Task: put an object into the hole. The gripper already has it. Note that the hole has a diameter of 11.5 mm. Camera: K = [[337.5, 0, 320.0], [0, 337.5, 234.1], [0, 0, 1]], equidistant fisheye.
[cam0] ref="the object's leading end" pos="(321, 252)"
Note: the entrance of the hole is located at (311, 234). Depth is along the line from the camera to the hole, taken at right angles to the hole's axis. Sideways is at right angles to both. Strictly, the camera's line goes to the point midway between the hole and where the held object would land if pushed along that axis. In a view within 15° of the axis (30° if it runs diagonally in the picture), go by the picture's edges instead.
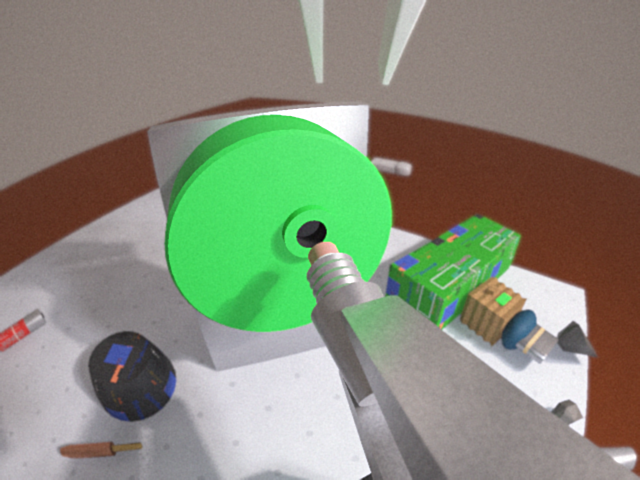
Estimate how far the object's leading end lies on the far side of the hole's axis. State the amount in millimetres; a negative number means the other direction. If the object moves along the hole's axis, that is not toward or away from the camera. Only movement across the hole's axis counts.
1.4

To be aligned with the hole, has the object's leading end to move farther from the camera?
no

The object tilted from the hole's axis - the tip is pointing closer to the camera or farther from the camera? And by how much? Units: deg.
closer, 12°

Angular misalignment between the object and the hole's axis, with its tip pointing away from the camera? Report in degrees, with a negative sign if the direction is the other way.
-12

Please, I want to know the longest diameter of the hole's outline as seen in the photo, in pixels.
32 px

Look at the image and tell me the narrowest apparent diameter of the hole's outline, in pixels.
26 px

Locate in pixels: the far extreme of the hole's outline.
(318, 245)

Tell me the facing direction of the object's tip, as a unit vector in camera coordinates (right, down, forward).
[-0.33, -0.68, 0.65]

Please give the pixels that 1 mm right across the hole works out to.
2.8

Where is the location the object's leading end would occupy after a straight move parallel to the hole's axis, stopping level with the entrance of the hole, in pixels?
(313, 237)

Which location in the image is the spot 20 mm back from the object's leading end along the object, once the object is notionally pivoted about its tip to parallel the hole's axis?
(344, 289)
